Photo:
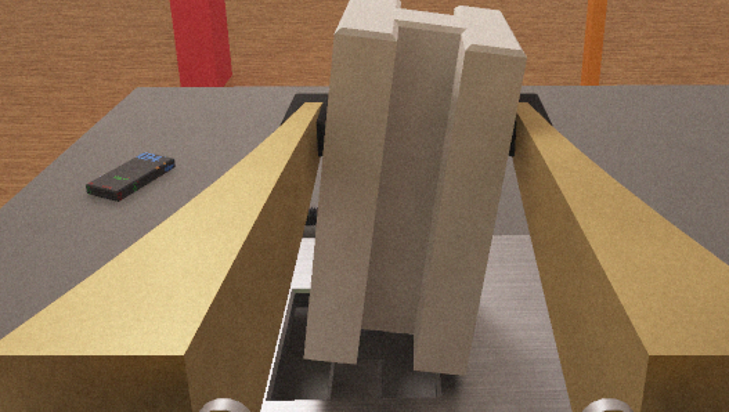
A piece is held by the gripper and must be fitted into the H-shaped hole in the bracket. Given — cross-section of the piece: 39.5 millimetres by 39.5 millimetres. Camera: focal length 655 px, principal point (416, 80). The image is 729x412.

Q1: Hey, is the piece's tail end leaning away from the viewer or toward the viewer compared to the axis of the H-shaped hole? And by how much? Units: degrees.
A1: 0°
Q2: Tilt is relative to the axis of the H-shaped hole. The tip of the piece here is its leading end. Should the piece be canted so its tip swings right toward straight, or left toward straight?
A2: Right
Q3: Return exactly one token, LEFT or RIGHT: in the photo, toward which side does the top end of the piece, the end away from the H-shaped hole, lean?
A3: RIGHT
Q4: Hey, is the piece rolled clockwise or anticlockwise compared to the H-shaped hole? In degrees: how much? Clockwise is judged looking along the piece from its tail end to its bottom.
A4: 2° clockwise
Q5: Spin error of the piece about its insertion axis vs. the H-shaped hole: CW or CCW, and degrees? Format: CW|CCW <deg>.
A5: CW 2
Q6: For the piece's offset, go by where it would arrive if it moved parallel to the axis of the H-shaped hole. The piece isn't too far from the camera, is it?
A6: Yes, it is.
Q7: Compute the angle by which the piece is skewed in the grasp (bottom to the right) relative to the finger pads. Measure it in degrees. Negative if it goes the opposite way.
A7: -7
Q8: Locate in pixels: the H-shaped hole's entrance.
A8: (358, 336)
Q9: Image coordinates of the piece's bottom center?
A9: (387, 317)
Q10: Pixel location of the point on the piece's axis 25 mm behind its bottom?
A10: (399, 237)
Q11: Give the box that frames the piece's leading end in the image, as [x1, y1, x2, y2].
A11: [309, 270, 458, 373]
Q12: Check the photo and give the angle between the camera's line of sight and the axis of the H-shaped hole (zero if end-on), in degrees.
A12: 49
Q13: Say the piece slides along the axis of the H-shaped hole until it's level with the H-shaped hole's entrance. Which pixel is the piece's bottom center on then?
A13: (388, 329)
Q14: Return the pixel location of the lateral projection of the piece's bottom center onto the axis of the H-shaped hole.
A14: (358, 324)
